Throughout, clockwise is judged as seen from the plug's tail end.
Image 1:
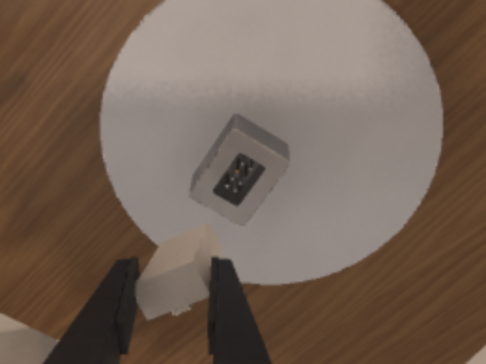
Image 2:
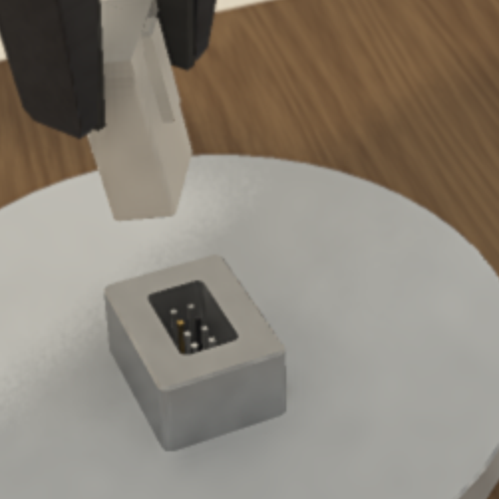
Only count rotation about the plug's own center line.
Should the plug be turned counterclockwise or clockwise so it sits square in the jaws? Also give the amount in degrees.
26.4° clockwise
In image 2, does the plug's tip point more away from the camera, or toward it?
Away
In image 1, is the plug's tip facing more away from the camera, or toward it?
Away
